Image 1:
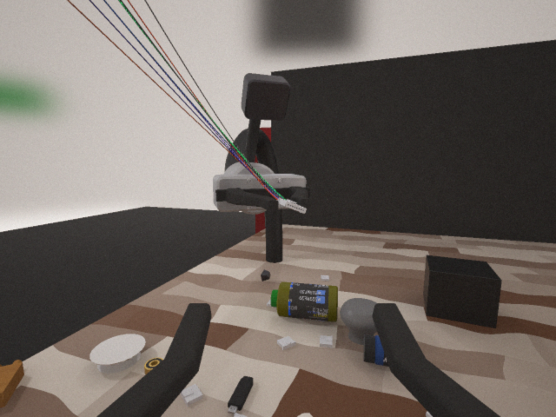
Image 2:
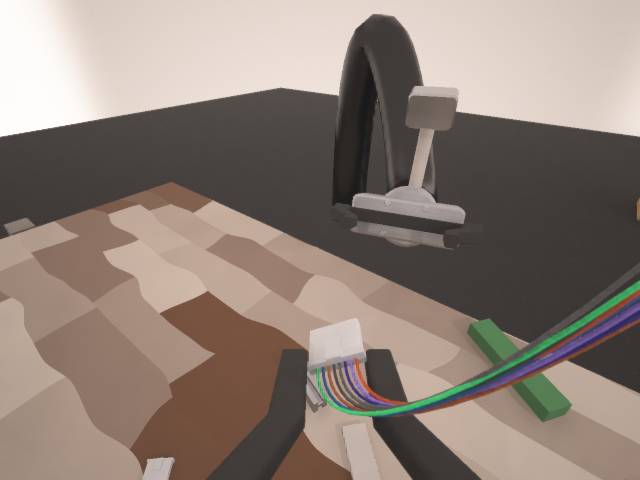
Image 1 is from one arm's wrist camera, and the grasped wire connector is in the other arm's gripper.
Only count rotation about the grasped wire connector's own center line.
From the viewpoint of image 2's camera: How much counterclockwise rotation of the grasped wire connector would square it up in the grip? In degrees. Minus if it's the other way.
-22
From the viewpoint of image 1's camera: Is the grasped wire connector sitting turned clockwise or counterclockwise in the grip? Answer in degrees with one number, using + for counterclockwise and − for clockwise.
-22
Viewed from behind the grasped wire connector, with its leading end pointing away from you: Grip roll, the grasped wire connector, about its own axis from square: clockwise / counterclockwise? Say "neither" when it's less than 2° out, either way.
counterclockwise
